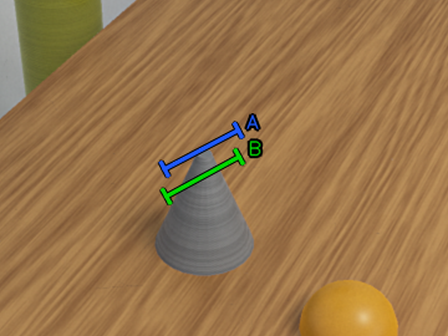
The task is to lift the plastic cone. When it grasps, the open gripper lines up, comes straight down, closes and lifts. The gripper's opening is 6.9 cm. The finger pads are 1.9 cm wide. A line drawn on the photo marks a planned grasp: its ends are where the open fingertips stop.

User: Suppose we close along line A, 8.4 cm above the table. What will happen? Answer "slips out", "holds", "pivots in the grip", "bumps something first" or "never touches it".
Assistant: never touches it
